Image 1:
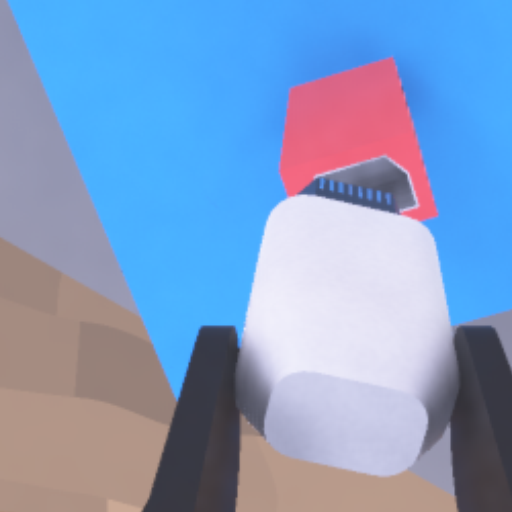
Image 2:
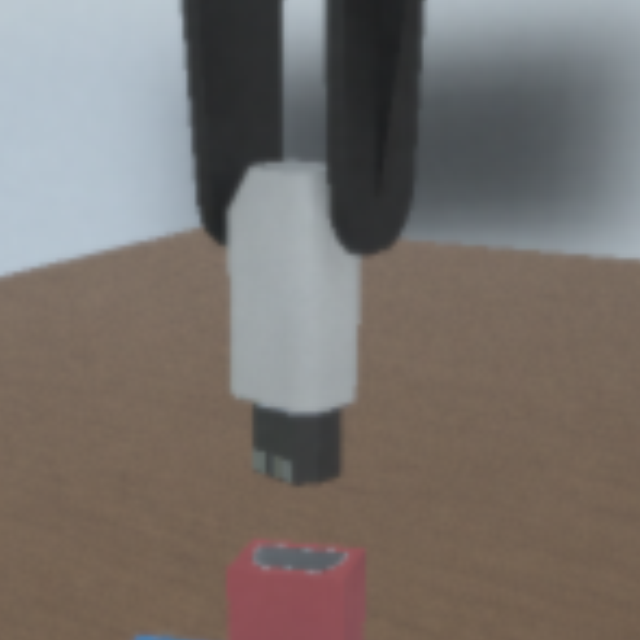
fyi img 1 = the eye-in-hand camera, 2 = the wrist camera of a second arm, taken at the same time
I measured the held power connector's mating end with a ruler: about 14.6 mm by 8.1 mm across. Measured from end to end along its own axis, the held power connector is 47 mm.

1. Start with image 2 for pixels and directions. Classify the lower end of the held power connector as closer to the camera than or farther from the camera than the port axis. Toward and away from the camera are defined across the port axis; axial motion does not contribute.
Closer
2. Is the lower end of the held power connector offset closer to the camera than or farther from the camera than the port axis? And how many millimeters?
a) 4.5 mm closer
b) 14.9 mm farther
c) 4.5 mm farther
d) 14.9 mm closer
a
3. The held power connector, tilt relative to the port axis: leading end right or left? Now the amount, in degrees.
1° left
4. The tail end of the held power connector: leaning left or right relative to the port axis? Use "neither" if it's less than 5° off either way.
neither
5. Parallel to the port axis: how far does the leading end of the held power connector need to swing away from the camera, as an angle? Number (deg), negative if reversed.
-1
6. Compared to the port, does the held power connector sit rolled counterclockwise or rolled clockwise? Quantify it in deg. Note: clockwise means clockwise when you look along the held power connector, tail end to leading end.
31° clockwise
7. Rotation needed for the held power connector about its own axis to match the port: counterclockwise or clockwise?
Counterclockwise
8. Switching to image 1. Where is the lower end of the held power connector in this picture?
(347, 212)
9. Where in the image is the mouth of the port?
(359, 193)
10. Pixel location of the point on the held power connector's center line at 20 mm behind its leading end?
(347, 282)
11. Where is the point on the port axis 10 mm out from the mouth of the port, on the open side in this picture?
(361, 220)
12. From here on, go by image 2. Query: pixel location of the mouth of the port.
(296, 558)
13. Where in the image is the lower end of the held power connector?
(291, 472)
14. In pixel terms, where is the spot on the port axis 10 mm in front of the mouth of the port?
(295, 503)
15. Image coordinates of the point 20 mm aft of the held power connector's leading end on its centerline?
(292, 350)
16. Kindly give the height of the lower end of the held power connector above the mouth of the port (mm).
17.0
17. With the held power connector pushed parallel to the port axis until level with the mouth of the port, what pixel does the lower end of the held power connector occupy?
(292, 569)
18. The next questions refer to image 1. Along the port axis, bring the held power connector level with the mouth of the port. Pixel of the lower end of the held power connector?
(345, 167)
